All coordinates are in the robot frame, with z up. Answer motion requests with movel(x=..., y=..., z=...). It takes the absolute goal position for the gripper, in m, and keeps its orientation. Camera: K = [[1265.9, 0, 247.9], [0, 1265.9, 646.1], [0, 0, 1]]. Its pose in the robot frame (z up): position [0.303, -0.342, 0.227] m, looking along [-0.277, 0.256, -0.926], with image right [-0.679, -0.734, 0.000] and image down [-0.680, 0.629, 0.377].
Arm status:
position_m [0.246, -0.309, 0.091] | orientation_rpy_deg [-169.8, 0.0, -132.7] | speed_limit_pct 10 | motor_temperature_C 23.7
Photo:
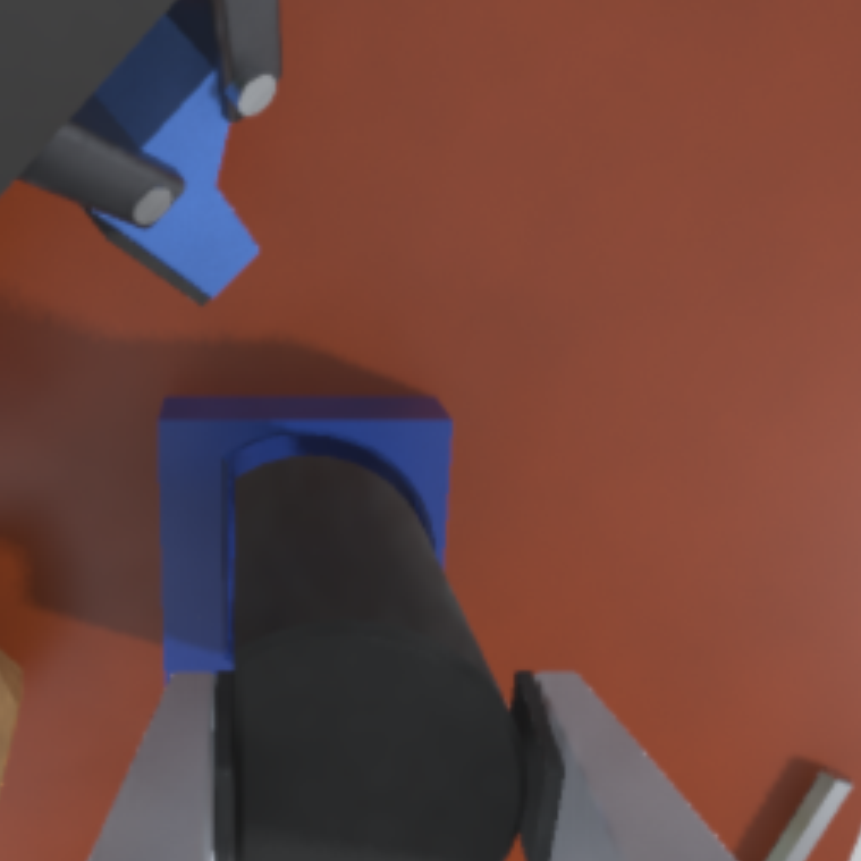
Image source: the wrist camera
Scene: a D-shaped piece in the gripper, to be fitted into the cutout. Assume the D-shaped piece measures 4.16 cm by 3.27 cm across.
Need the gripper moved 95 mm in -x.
movel(x=0.151, y=-0.309, z=0.091)
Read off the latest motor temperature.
23.7 C
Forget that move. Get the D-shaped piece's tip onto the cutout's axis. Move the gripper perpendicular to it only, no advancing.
movel(x=0.247, y=-0.309, z=0.091)
